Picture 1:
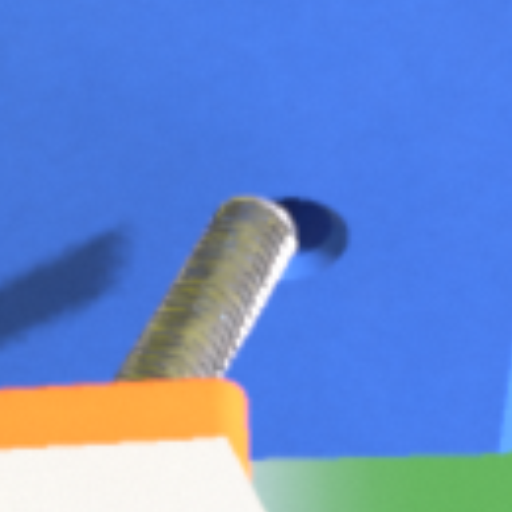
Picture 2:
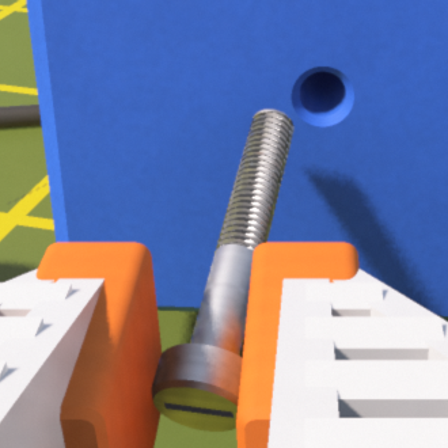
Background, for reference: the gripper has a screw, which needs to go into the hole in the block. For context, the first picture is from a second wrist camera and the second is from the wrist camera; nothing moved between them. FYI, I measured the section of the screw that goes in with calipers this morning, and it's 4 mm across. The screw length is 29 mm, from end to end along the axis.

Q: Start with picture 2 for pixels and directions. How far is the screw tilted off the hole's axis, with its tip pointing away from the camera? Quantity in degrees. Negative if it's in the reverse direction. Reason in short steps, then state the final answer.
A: Tip at (273, 123)
20 mm back along its center line: (226, 305)
If it were straight, that would be at (264, 230)
The difference has a component of 89.0 px farther from the camera
At about 11.32 px/mm, that's 89.0 / 11.32 = 7.9 mm
Its rear end leans asin(7.9 / 20) = 23° that way, so its tip points closer to the camera
Final answer: -23
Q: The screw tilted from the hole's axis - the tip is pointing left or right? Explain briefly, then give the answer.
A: Tip at (273, 123)
20 mm back along its center line: (226, 305)
If it were straight, that would be at (264, 230)
The difference has a component of 40.9 px left
At about 13.22 px/mm, that's 40.9 / 13.22 = 3.1 mm
Its rear end leans asin(3.1 / 20) = 9° that way, so its tip points right
Final answer: Right
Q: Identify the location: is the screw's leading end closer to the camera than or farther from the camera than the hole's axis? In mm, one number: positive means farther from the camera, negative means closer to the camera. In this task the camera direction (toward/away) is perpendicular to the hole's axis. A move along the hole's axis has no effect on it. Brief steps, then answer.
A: Picture 2: tip at (273, 123), hole at (322, 97)
Picture 1: tip at (256, 228), hole at (286, 239)
Let g be the gap along the axis, d the offset away from picture 2's camera, and s the offset to the right in picture 2
s ≈ -4.4 mm
In picture 2 it looks 2.2 mm out along the axis: 0.36 g + 0.93 d + 0.07 s = 2.2
In picture 1 it looks -0.6 mm out along the axis: 0.76 g - 0.03 d + 0.65 s = -0.6
Solving: g = 3.0 mm, d = 1.5 mm
Final answer: 1.5
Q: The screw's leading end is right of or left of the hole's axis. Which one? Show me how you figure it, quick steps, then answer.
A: Tip at (273, 123), hole at (322, 97)
Gap along the axis ≈ 3.1 mm
Pushed straight in, it lands at (274, 111)
Its miss has a component of 47.9 px left
Scale that way ≈ 10.8 px/mm
Offset = 47.9 / 10.8 = 4.4 mm
Final answer: Left
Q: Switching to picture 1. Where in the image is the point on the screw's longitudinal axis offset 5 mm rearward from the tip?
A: (214, 298)
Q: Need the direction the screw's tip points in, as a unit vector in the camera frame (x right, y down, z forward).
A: [0.40, -0.71, 0.58]
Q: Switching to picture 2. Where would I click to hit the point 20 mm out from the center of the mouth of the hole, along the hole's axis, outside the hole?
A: (326, 194)
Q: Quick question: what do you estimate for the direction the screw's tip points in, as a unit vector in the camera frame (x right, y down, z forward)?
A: [0.17, -0.83, 0.54]
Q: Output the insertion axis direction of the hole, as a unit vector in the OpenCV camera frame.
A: [0.00, -0.56, 0.83]
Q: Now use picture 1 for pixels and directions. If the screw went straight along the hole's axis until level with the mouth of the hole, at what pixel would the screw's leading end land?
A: (254, 176)
